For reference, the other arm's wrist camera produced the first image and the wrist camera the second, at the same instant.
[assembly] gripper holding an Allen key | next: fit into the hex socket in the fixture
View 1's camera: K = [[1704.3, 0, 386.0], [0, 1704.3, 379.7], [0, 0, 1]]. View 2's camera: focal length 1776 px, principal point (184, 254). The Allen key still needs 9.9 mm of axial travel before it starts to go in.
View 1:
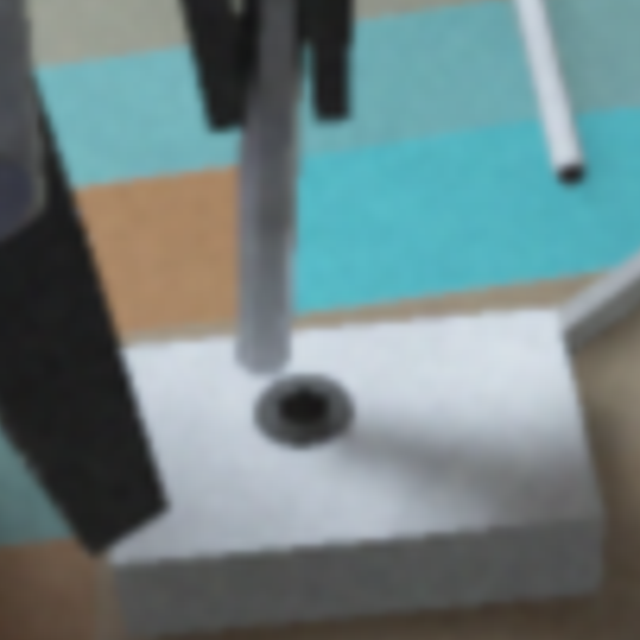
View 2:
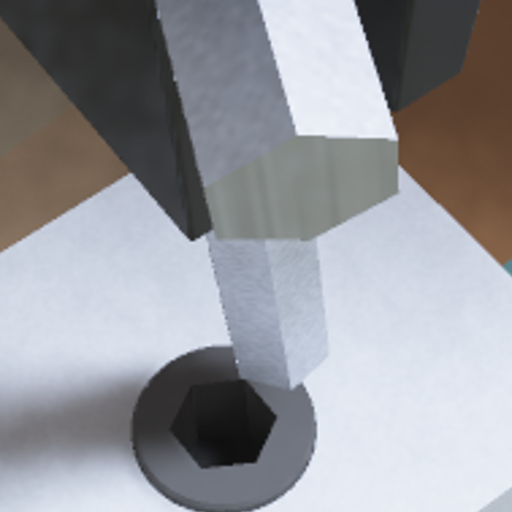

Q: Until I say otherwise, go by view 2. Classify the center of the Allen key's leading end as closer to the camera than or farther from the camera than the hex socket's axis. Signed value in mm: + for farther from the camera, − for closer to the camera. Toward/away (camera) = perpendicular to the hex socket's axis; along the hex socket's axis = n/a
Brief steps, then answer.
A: View 2: tip at (279, 345), hex socket at (223, 423)
View 1: tip at (263, 363), hex socket at (303, 406)
Let g be the gap along the axis, d the offset away from view 2's camera, and s the offset to the right in view 2
s ≈ 5.5 mm
In view 2 it looks 6.5 mm out along the axis: 0.46 g + 0.88 d - 0.03 s = 6.5
In view 1 it looks 7.9 mm out along the axis: 0.71 g - 0.57 d + 0.41 s = 7.9
Solving: g = 9.9 mm, d = 2.4 mm
Answer: 2.4
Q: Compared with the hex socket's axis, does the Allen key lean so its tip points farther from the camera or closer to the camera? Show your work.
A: Tip at (279, 345)
20 mm back along its center line: (261, 246)
If it were straight, that would be at (275, 219)
The difference has a component of 24.5 px closer to the camera
At about 10.46 px/mm, that's 24.5 / 10.46 = 2.3 mm
Its rear end leans asin(2.3 / 20) = 7° that way, so its tip points farther from the camera
Answer: Farther
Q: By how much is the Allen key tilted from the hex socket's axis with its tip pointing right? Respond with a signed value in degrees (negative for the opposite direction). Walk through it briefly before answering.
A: Tip at (279, 345)
20 mm back along its center line: (261, 246)
If it were straight, that would be at (275, 219)
The difference has a component of 15.7 px left
At about 12.59 px/mm, that's 15.7 / 12.59 = 1.2 mm
Its rear end leans asin(1.2 / 20) = 3° that way, so its tip points right
Answer: 3
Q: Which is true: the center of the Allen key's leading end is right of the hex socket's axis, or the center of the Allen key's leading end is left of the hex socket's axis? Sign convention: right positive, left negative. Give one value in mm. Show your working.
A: Tip at (279, 345), hex socket at (223, 423)
Gap along the axis ≈ 9.9 mm
Pushed straight in, it lands at (280, 398)
Its miss has a component of 58.6 px right
Scale that way ≈ 10.69 px/mm
Offset = 58.6 / 10.69 = 5.5 mm
Answer: 5.5
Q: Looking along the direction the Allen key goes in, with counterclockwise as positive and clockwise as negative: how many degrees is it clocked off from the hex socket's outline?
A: -24°
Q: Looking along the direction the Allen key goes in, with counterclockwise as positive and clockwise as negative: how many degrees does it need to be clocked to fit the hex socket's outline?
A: 24°
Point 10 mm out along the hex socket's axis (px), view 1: (298, 364)
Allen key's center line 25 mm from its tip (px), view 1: (267, 241)
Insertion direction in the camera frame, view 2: [0.06, 0.54, 0.84]
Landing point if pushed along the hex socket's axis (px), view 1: (268, 404)
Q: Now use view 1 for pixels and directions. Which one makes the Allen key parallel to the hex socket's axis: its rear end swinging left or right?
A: Left
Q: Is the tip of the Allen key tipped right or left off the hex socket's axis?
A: Left
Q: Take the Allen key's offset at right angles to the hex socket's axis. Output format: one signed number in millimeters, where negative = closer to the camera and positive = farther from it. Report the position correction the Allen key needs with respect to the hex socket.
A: -1.3
